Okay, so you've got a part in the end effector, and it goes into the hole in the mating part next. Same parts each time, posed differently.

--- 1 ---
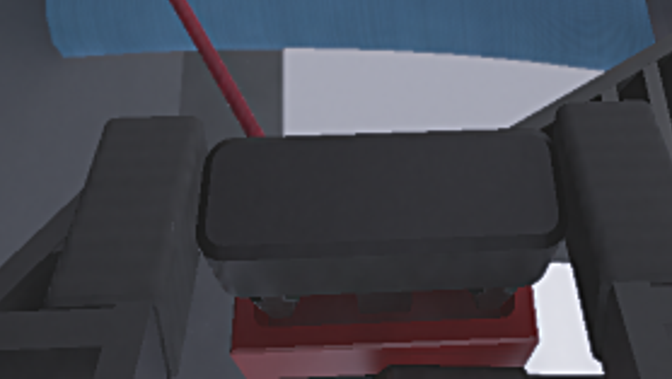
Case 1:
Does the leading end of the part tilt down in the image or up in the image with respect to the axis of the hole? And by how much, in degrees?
0.0 deg

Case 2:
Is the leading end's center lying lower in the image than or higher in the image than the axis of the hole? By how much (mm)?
0 mm

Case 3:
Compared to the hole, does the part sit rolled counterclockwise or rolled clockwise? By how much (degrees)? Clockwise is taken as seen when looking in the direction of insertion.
0.0 deg
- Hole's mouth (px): (384, 280)
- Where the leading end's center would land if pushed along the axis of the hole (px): (384, 280)

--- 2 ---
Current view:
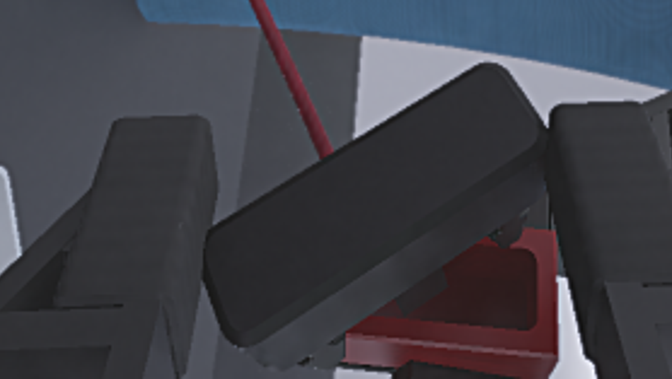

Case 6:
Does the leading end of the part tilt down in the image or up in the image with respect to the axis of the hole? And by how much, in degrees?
Up, 0.8 deg

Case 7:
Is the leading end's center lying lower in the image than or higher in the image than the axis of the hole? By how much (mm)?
0 mm

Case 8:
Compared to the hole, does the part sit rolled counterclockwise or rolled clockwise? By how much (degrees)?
Counterclockwise, 34.6 deg
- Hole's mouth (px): (410, 277)
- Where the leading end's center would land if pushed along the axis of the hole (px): (410, 277)

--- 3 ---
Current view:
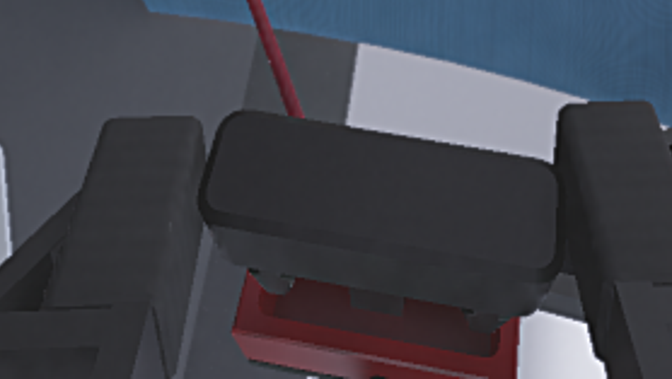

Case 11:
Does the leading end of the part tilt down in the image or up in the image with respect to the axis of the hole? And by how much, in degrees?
Up, 0.1 deg

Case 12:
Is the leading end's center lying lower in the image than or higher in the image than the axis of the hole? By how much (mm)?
0 mm

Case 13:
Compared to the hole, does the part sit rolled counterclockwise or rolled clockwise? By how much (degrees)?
0.0 deg
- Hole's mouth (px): (381, 296)
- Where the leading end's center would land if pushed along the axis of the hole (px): (383, 298)

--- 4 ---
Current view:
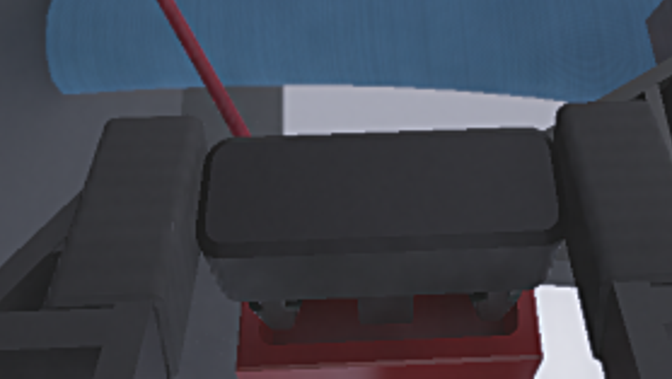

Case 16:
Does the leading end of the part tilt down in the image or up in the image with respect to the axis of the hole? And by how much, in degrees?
0.0 deg

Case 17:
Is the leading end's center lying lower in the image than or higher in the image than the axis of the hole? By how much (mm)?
0 mm

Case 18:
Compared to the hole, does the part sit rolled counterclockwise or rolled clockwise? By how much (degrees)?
0.0 deg
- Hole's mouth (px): (388, 297)
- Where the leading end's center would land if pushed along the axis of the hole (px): (385, 298)

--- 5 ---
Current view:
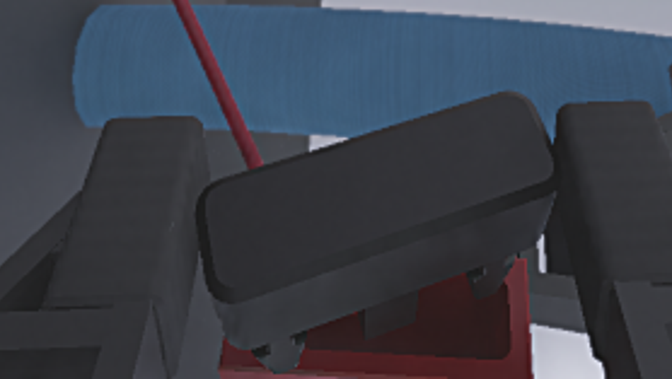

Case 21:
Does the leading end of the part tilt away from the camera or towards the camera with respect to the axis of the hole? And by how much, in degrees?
Away, 2.0 deg

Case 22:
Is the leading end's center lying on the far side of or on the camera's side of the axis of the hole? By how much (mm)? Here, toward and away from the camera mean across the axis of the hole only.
0 mm

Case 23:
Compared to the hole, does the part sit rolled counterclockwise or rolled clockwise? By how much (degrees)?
Counterclockwise, 21.1 deg
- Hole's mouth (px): (379, 310)
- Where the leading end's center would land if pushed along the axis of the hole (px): (379, 306)

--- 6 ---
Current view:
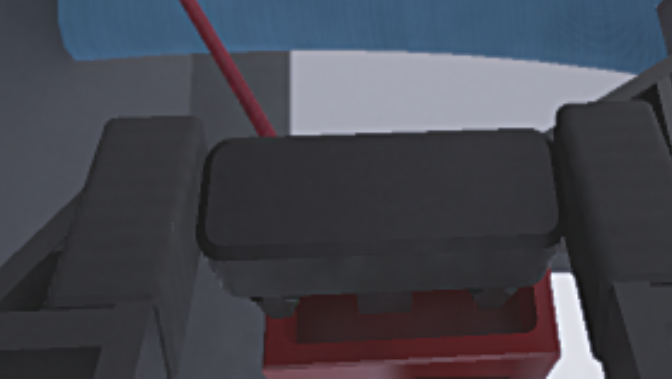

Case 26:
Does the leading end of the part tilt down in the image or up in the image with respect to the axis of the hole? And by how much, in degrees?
Down, 0.3 deg

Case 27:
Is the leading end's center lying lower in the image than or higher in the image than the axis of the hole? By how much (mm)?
Higher, 1 mm

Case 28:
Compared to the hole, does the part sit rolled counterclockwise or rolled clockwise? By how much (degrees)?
Clockwise, 0.3 deg
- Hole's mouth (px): (410, 297)
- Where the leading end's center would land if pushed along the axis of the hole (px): (385, 290)

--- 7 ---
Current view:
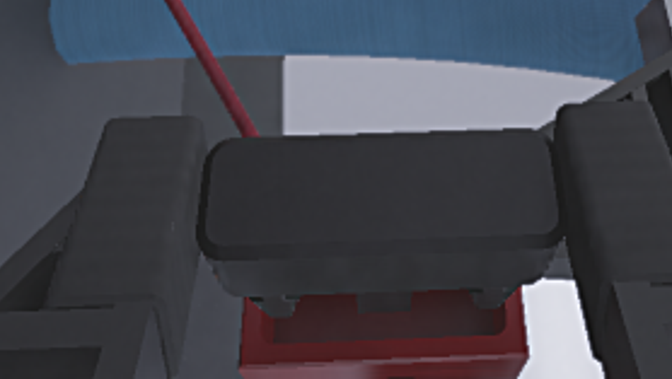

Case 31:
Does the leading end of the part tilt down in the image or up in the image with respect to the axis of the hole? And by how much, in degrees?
Up, 0.1 deg

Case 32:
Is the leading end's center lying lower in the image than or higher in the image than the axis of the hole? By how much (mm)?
0 mm

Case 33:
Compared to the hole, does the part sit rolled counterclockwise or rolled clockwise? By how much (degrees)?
0.0 deg
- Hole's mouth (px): (383, 299)
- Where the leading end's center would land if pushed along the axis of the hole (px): (384, 297)

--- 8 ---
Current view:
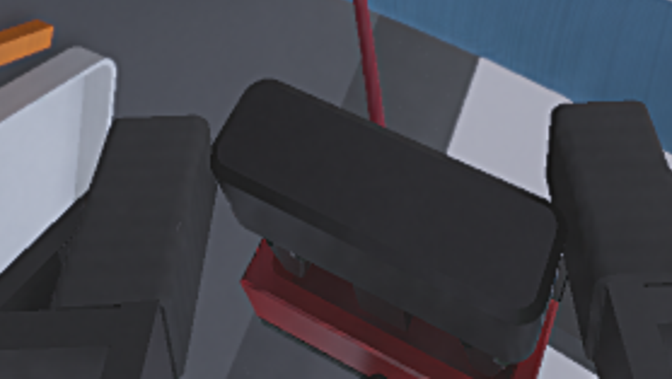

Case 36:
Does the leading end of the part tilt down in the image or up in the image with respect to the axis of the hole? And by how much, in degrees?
Down, 1.7 deg

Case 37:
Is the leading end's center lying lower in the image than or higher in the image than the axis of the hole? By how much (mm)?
0 mm

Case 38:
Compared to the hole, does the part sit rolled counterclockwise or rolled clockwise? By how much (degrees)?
Clockwise, 0.5 deg
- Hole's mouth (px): (397, 291)
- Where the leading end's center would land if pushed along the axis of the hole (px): (397, 291)
